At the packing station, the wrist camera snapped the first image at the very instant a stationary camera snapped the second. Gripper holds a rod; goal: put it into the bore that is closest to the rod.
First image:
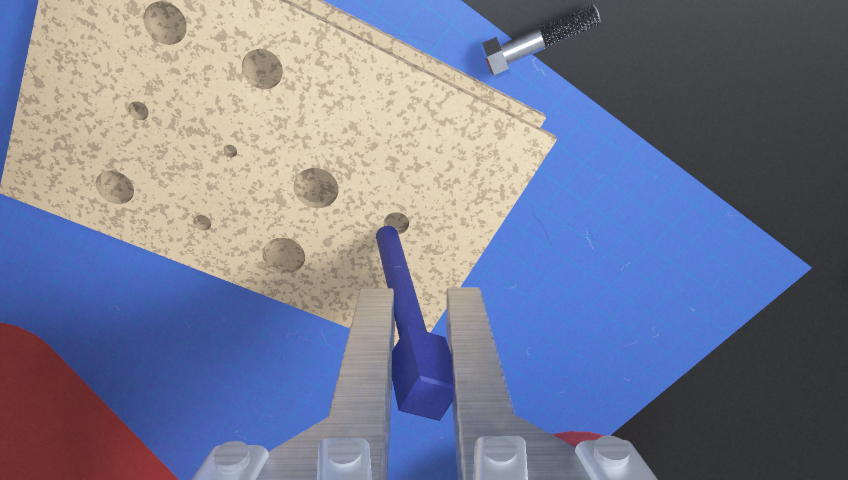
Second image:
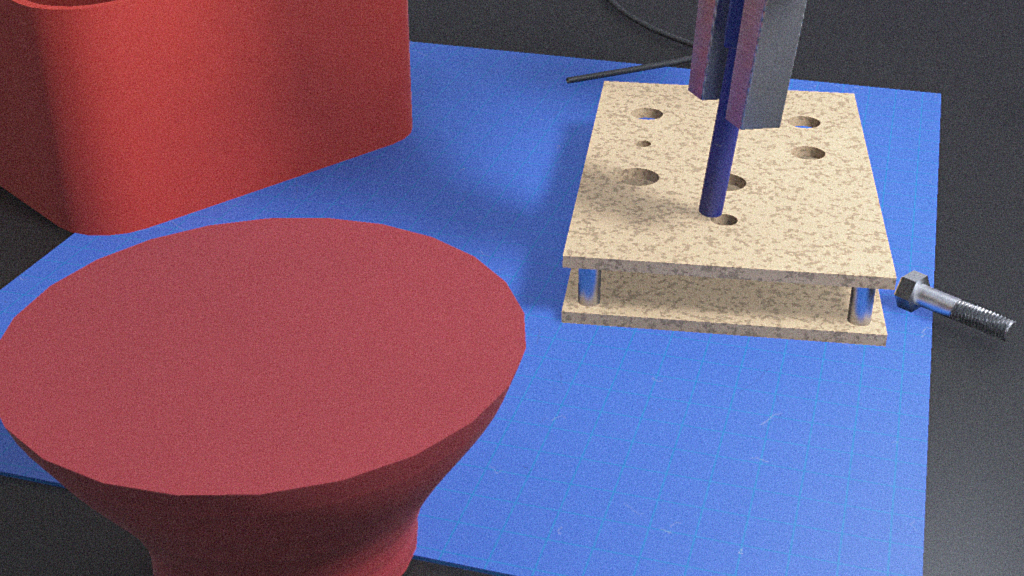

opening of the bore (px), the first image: (396, 223)
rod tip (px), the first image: (387, 235)
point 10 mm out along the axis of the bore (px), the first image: (395, 245)
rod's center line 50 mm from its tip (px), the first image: (423, 374)
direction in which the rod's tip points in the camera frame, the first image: [-0.18, -0.49, 0.85]
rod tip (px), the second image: (710, 210)
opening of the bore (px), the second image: (724, 219)
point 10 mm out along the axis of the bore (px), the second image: (727, 179)
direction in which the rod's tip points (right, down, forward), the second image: [-0.07, 0.79, 0.61]
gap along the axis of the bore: 1.6 mm
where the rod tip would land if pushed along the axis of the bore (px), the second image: (709, 217)
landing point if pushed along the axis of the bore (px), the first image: (387, 232)
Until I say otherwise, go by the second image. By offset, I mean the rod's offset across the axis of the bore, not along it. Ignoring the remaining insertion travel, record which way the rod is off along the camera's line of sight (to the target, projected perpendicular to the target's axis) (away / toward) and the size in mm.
Away, 0.8 mm
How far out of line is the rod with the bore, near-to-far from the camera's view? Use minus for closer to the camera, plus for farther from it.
+0.8 mm
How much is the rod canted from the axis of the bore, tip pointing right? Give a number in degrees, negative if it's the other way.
-5
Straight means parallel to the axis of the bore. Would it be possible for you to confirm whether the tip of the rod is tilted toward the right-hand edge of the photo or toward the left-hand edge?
It is tilted toward the left-hand edge.
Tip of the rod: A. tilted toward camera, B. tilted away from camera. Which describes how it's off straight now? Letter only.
B
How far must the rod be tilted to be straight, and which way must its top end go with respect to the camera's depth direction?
8 degrees, top end away from the camera
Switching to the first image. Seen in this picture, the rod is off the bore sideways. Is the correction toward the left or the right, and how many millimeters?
Toward the right, 2.0 mm
